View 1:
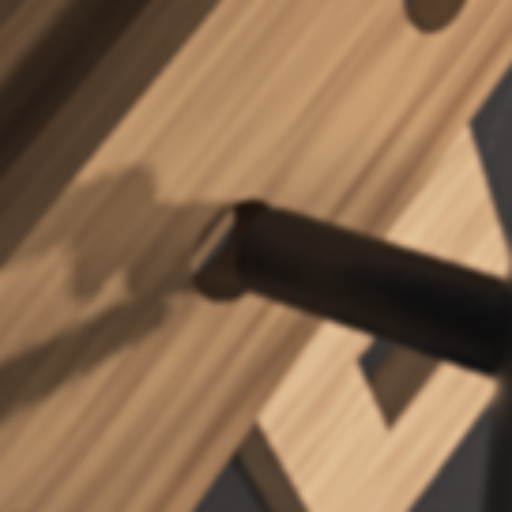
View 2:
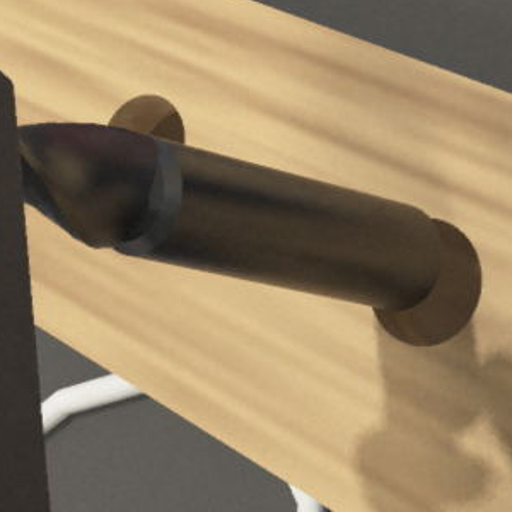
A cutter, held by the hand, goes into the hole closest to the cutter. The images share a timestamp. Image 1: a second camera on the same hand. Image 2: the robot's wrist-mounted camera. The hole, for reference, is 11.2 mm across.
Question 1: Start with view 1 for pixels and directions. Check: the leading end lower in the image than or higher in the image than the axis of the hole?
higher

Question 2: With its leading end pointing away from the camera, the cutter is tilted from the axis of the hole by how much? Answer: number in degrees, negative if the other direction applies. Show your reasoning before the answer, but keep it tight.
If it were straight, the cutter would be seen about 50° from end-on
It's seen about 48° from end-on
Its rear end leans 50 - 48 = 2° towards the camera, so its leading end points away from the camera
Final answer: 2

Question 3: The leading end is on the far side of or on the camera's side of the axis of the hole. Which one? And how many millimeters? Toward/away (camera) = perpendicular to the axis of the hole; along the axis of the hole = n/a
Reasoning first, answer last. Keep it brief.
View 1: leading end at (265, 250), hole at (237, 251)
View 2: leading end at (404, 258), hole at (423, 281)
Let g be the gap along the axis, d the offset away from view 1's camera, and s the offset downward in view 1
s ≈ -1.3 mm
In view 1 it looks 2.3 mm out along the axis: 0.76 g + 0.65 d = 2.3
In view 2 it looks -1.4 mm across the axis (down is positive): -1.0 d - 0.09 s = -1.4
Solving: g = 1.7 mm, d = 1.5 mm
Final answer: far side, 1.5 mm

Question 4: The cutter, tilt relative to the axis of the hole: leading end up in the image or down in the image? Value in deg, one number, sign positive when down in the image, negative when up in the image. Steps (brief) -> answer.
Leading end at (265, 250)
20 mm back along its center line: (422, 302)
If it were straight, that would be at (419, 323)
The difference has a component of 19.5 px up in the image
At about 10.65 px/mm, that's 19.5 / 10.65 = 1.8 mm
Its rear end leans asin(1.8 / 20) = 5° that way, so its leading end points down in the image
Final answer: 5
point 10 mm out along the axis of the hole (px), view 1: (312, 287)
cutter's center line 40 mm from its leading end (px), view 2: (73, 179)
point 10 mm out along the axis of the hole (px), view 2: (361, 260)
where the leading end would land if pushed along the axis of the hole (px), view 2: (414, 261)
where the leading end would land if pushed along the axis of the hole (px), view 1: (253, 244)
